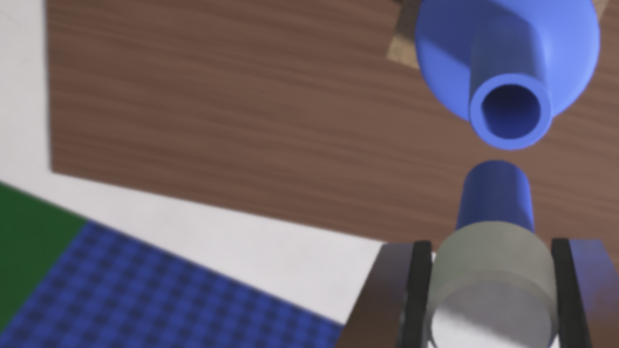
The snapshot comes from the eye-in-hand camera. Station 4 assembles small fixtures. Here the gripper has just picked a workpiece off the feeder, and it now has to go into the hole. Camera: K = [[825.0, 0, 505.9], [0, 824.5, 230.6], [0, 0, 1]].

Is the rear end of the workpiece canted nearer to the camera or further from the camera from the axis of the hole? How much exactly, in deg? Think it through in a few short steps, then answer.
Tip at (496, 189)
30 mm back along its center line: (492, 297)
If it were straight, that would be at (497, 299)
The difference has a component of 1.9 px nearer to the camera
At about 5.87 px/mm, that's 1.9 / 5.87 = 0.3 mm
Its rear end leans asin(0.3 / 30) = 1° that way, so its tip points further from the camera
Answer: 1° nearer

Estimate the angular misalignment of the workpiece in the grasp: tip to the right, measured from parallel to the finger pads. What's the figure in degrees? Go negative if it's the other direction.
2

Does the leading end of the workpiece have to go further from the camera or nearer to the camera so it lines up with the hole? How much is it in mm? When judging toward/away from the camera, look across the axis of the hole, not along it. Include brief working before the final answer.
Tip at (496, 189), hole at (510, 112)
Gap along the axis ≈ 45.1 mm
Pushed straight in, it lands at (494, 83)
Its miss has a component of 29.6 px nearer to the camera
Scale that way ≈ 4.33 px/mm
Offset = 29.6 / 4.33 = 6.8 mm
Answer: 6.8 mm further
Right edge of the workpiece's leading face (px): (529, 188)
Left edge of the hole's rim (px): (480, 113)
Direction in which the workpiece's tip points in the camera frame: [0.01, -0.53, 0.85]
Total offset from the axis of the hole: 7.6 mm
